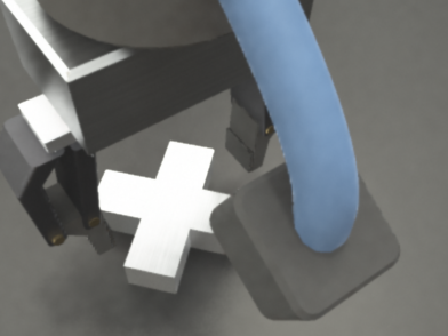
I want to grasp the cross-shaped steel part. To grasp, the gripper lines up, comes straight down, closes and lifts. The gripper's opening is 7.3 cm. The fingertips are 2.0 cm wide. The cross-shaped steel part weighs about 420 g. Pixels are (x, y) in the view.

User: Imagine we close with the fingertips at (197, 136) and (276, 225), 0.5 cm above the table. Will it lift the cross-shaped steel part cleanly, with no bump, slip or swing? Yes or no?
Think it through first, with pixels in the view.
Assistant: Way in: clear.
The fingers overlap it by 1.3 cm from their tips.
They only catch its edge, so the first finger pushes it aside.
Answer: No
